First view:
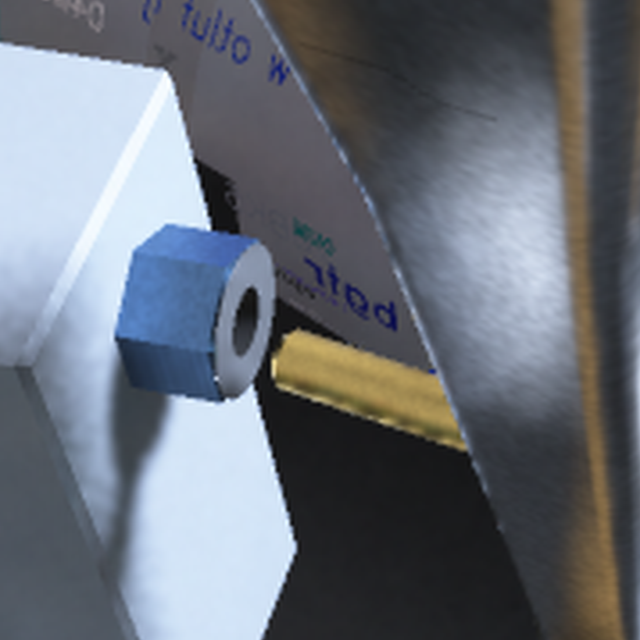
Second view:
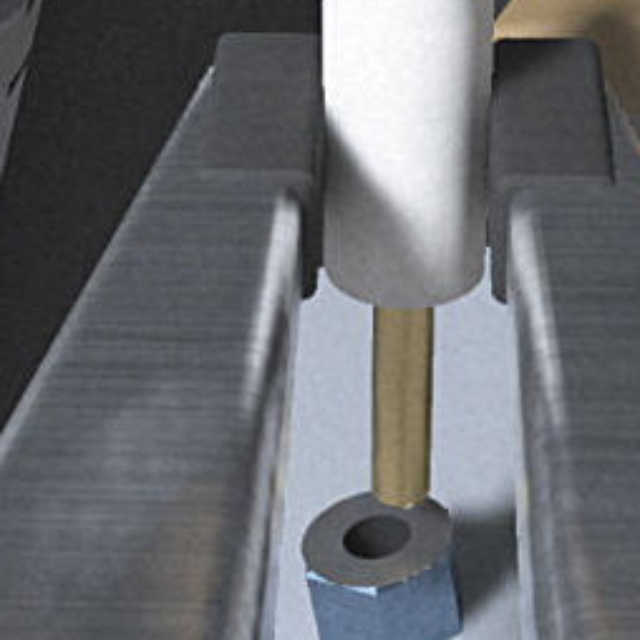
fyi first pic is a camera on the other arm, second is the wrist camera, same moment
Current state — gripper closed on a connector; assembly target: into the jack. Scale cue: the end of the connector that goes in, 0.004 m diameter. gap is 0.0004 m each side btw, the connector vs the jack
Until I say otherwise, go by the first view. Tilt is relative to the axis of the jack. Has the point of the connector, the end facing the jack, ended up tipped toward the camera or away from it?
Away from it

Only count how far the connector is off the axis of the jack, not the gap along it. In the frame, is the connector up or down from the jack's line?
It's down from the line in the frame.

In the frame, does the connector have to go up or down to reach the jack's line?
It has to go up in the frame.

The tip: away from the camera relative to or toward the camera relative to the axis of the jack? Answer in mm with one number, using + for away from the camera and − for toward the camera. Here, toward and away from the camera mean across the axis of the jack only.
-1
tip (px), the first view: [282, 356]
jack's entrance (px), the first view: [245, 322]
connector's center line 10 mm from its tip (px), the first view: [422, 403]
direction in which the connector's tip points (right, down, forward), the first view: [-0.92, -0.30, 0.23]
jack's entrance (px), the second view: [376, 537]
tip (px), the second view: [400, 495]
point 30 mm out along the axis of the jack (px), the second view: [301, 153]
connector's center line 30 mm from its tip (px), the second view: [407, 98]
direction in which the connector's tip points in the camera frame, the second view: [-0.01, 0.89, 0.46]
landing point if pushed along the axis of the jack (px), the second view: [407, 533]
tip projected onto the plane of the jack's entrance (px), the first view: [234, 347]

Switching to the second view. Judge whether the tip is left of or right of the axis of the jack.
right

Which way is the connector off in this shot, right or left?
It's off to the right.

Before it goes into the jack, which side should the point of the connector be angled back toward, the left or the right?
It should be angled back toward the right.

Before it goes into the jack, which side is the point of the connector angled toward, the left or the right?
It's angled toward the left.
